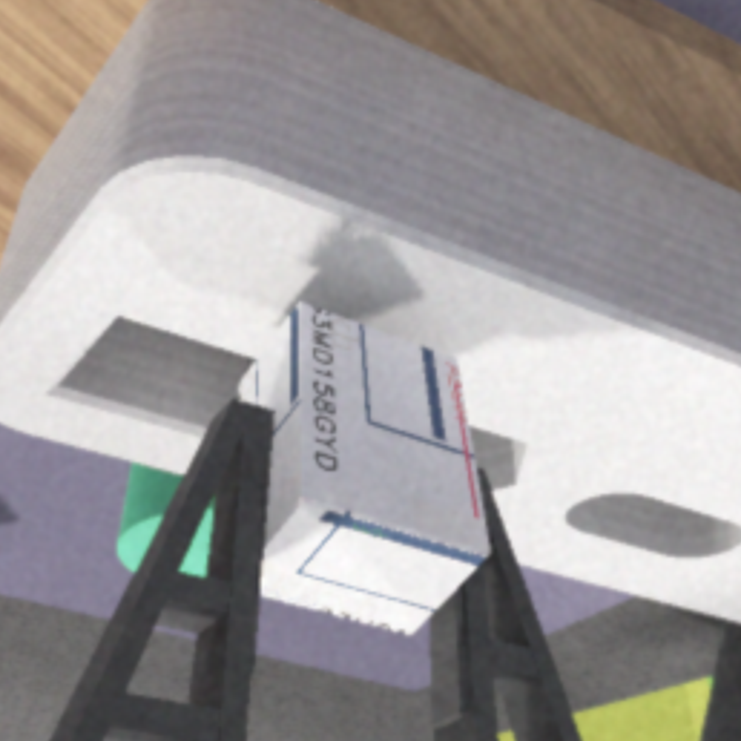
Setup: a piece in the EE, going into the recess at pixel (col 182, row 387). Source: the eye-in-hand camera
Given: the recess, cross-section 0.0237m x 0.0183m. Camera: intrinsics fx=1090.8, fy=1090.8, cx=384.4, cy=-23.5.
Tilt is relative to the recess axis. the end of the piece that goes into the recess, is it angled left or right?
left
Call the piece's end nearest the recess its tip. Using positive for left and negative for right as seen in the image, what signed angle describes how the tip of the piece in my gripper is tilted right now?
3°
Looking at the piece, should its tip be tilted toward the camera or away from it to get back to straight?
toward
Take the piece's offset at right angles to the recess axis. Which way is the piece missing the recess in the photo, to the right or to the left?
It's missing it to the right.
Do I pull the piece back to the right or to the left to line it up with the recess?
left
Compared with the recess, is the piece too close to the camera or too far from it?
Too close
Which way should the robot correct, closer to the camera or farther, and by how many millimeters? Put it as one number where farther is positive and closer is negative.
+13.8 mm
